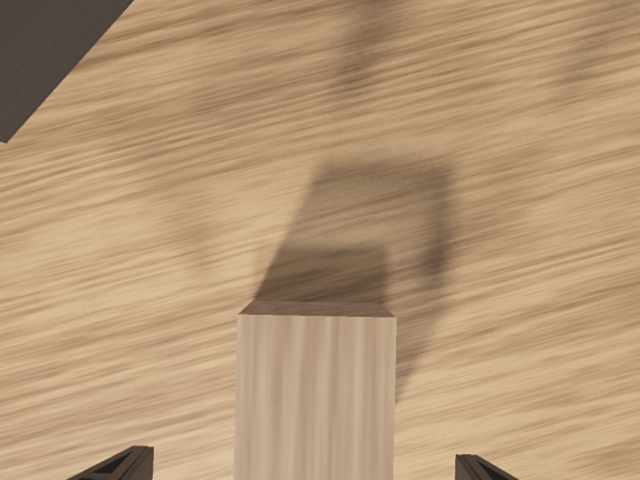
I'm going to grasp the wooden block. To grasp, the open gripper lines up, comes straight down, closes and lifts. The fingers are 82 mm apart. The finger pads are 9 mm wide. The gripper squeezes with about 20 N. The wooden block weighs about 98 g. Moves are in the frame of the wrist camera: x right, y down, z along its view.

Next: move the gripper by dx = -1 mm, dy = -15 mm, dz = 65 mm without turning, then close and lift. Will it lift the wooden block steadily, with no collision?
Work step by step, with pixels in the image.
Open fingertips: (202, 354) and (409, 360)
Their height above the table: 24 mm
Way in: clear.
The fingers overlap it by 23 mm from their tips.
Width at the pads: 56 mm
Once gripped, the pads press on it head-on.
Weight: about 98 g
Center of mass: (314, 385), 11 mm horizontally from the middle of where it's gripped
The pads can hold that.
Answer: Yes.

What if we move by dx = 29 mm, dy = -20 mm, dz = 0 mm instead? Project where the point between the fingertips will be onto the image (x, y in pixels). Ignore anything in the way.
(410, 392)

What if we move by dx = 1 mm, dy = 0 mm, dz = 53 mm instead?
(312, 404)

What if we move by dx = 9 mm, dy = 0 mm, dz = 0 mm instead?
(339, 465)

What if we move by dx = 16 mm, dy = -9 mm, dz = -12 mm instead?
(366, 452)

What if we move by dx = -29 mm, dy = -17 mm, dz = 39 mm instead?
(225, 367)

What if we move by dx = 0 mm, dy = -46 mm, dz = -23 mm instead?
(302, 307)

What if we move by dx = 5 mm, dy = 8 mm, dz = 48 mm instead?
(322, 429)
